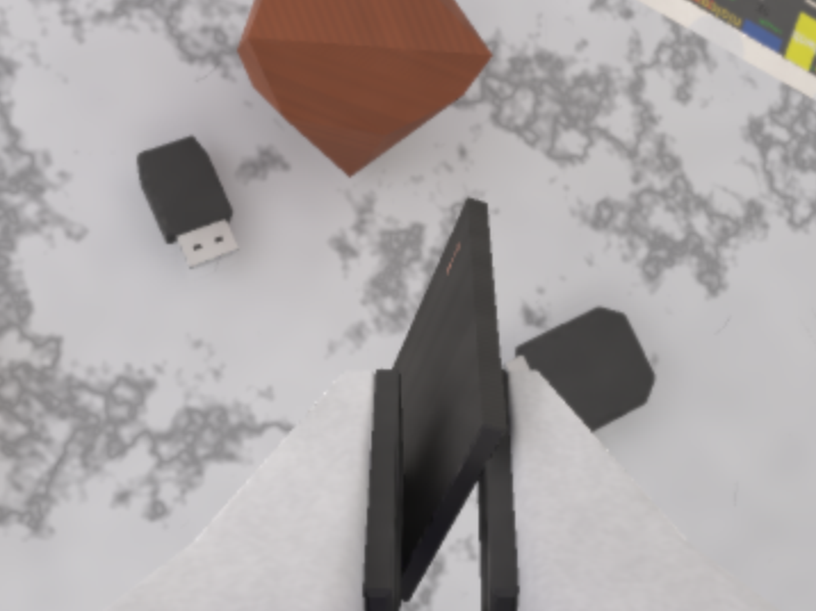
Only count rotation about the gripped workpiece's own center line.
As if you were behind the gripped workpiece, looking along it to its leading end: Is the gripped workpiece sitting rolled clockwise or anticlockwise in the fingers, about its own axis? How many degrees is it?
clockwise, 20.0°
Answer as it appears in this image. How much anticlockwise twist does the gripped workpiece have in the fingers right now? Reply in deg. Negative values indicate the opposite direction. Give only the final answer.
-20.0
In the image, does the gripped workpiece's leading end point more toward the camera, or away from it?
away
